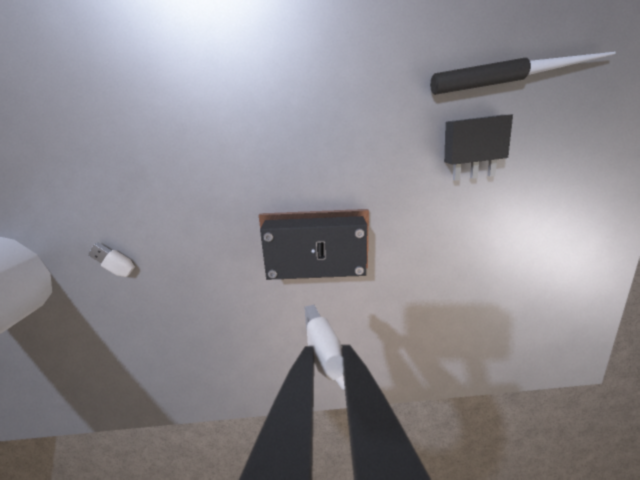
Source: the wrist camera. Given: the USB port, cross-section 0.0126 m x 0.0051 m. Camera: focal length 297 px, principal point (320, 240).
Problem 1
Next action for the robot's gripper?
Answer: Tilt the held flash drive's rear end 17° left, pivoting on its tip. Shift the held flash drive 5.4 mm right and 3.9 mm to the far side. Then push it straight in.
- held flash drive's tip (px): (310, 316)
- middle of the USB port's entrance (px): (320, 250)
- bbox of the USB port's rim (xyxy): [316, 242, 324, 258]
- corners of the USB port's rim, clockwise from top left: (316, 242), (324, 242), (324, 258), (317, 258)
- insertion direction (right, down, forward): [-0.01, -0.37, 0.93]
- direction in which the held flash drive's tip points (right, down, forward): [-0.30, -0.33, 0.90]
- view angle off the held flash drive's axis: 37°
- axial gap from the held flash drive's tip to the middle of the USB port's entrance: 81.3 mm
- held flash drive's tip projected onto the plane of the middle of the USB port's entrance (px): (313, 245)
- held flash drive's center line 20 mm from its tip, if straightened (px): (308, 349)
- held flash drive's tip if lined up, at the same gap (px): (322, 324)
